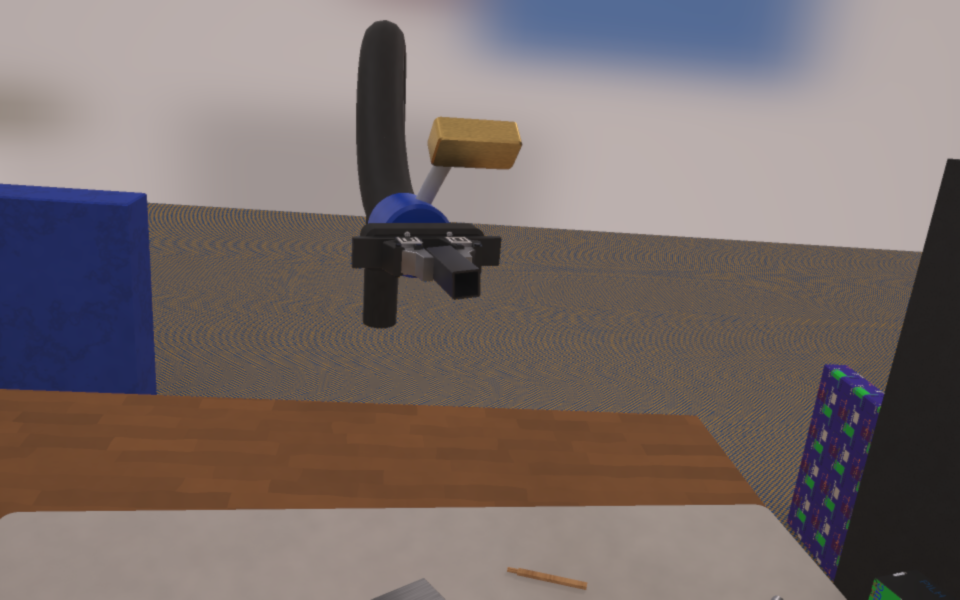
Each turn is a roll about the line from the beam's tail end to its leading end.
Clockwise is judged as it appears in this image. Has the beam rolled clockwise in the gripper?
no

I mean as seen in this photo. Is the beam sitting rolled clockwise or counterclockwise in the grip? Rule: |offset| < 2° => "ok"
counterclockwise
